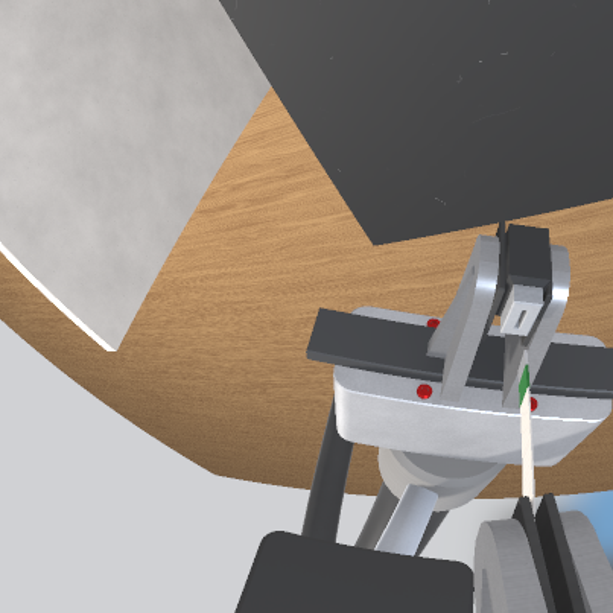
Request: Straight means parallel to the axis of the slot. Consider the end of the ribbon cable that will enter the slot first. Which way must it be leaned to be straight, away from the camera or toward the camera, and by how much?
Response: Toward the camera, 11°

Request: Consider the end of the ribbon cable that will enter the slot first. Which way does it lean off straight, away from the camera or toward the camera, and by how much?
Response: Away from the camera, 11°

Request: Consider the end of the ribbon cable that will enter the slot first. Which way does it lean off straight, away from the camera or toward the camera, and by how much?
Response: Away from the camera, 11°

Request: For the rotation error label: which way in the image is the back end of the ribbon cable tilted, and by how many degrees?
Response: Right, 4°

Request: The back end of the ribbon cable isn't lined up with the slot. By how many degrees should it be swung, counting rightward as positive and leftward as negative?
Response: -4°

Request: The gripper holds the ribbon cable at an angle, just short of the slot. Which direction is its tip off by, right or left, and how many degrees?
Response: Left, 4 degrees

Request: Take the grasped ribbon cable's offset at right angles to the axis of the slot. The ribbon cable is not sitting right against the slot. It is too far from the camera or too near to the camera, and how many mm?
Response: Too near to the camera, by 2 mm.

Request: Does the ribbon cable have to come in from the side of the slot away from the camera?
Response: No
